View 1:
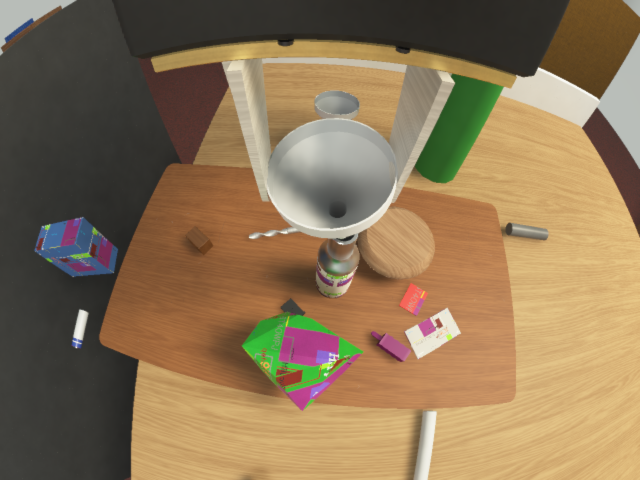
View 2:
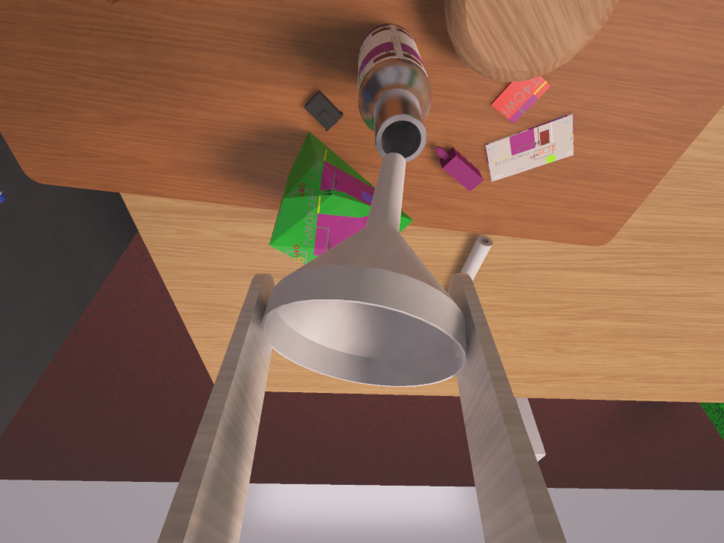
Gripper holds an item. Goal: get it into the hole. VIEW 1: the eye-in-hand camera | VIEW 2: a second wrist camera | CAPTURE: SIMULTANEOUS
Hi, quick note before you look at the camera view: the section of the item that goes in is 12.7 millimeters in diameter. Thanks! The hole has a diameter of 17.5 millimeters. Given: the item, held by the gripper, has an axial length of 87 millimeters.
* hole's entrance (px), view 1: [344, 231]
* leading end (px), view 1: [341, 232]
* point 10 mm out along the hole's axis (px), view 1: [345, 224]
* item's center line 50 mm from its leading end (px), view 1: [336, 202]
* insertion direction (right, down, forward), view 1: [-0.04, 0.47, 0.88]
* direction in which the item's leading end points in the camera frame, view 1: [0.13, 0.31, 0.94]
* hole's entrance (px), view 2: [400, 140]
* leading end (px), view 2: [393, 162]
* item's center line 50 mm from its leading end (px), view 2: [377, 254]
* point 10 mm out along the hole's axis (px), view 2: [402, 151]
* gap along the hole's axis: 9 mm
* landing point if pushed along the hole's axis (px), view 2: [392, 152]
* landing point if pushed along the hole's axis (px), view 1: [340, 237]

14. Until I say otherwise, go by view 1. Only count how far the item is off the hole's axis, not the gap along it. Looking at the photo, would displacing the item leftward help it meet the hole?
No

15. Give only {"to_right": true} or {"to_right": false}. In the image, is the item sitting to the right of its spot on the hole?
{"to_right": false}

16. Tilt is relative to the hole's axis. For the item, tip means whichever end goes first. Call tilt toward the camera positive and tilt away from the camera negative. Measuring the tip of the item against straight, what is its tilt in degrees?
-12°

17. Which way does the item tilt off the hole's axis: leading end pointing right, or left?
right

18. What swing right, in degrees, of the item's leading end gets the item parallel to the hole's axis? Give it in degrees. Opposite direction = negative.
-7

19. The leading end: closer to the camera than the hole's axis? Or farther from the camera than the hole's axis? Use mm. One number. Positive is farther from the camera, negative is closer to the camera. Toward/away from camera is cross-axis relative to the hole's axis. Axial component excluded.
-6

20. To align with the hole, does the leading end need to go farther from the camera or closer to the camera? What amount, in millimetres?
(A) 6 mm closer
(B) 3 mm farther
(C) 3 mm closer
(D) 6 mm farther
D
